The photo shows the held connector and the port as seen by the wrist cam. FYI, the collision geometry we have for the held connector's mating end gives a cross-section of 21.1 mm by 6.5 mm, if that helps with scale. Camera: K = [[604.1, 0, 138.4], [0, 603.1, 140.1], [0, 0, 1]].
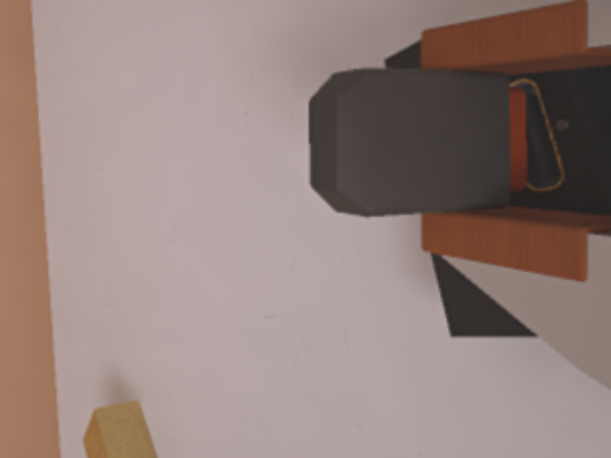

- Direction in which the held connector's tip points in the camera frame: [0.94, -0.01, 0.34]
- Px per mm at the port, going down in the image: 5.0

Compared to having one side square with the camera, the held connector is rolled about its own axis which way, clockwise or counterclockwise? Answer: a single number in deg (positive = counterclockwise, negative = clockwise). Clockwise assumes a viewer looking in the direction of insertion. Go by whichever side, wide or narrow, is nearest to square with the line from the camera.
-1
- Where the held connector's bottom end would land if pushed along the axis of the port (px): (522, 139)

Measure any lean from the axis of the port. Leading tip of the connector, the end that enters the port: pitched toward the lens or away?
Toward the lens

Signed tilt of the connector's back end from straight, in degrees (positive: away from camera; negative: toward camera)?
+3°

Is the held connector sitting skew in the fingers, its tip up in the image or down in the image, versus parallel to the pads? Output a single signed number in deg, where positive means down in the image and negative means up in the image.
-1
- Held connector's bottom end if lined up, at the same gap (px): (520, 134)
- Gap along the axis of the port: 3.0 mm
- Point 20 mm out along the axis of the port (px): (459, 135)

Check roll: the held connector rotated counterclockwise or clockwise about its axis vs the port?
Clockwise
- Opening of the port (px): (531, 134)
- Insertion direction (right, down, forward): [0.92, -0.01, 0.39]

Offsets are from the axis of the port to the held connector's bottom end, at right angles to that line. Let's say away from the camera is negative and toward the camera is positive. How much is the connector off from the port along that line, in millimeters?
-1.9 mm
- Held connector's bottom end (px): (511, 139)
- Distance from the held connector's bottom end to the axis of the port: 2.1 mm
